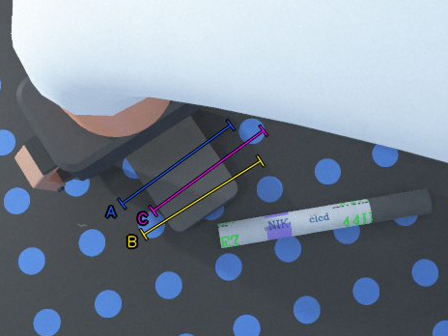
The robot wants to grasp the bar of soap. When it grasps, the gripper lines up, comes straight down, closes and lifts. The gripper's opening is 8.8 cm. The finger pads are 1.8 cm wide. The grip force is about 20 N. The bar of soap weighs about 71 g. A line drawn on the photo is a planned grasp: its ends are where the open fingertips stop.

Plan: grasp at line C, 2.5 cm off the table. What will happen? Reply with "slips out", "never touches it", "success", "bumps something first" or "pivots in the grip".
never touches it
